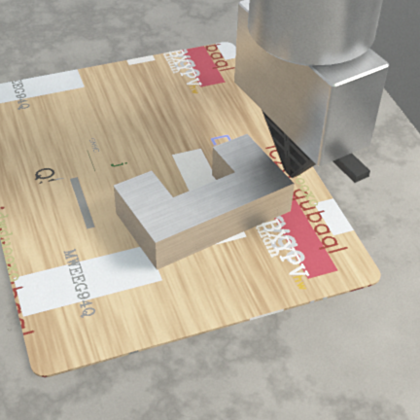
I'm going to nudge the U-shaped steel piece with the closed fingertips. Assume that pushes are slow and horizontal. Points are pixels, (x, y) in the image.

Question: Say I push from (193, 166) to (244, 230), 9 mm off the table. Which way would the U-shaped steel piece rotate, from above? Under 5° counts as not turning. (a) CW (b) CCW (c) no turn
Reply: a
